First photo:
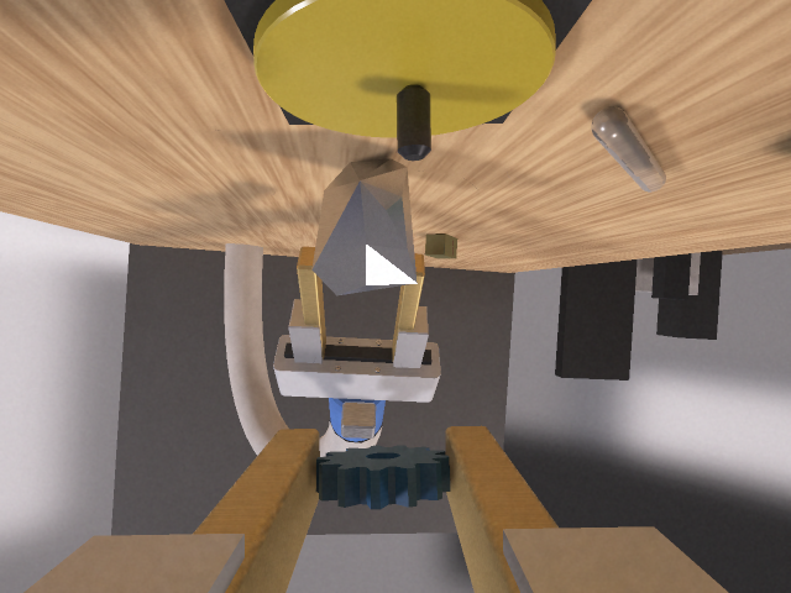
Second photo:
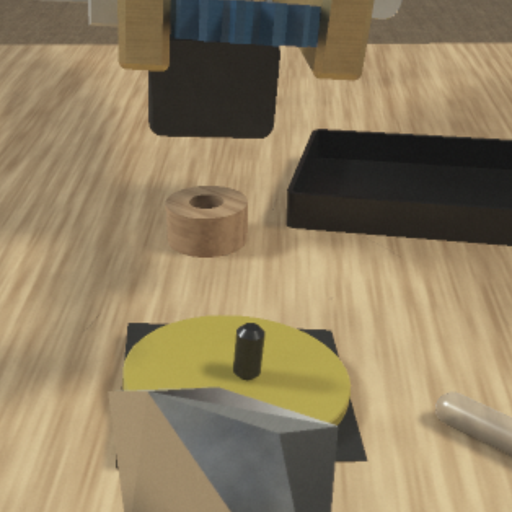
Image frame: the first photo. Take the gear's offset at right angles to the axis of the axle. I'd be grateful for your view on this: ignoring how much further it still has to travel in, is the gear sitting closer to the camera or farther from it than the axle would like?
farther
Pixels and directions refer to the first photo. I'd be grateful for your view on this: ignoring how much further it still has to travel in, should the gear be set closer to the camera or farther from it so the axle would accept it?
closer
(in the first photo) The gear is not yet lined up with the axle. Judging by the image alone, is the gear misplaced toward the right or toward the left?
Toward the left
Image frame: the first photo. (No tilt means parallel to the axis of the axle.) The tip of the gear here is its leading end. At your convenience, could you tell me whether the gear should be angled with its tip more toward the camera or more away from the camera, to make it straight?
Toward
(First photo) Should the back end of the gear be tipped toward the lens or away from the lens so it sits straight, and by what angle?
Away from the lens, 11°
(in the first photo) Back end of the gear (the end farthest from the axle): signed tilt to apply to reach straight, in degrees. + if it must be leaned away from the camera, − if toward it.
11°
